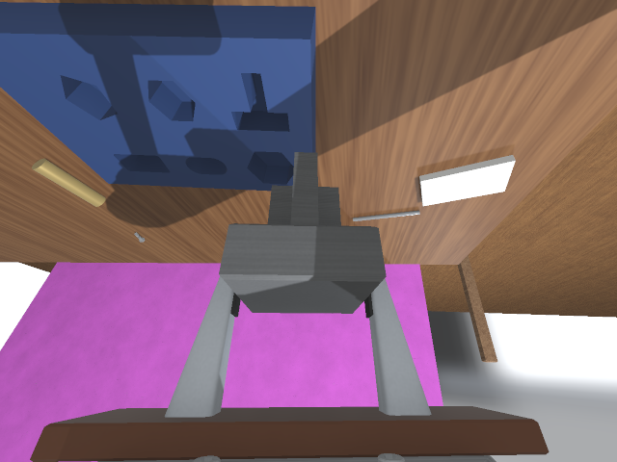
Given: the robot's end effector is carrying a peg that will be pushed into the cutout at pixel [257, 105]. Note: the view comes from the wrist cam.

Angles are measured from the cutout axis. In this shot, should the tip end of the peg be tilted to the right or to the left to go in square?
It should be tilted to the right.
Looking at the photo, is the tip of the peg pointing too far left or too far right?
It's pointing too far left.
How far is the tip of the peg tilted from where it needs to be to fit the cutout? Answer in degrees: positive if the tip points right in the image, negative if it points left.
-4°
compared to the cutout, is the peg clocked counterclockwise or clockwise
clockwise
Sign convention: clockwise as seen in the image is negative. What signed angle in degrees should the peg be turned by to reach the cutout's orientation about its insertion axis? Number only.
3
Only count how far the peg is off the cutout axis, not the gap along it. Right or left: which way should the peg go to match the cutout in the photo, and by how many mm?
Left, 27 mm
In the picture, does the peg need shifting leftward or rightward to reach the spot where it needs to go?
It needs shifting leftward.
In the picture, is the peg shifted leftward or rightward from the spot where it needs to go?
It's shifted rightward.
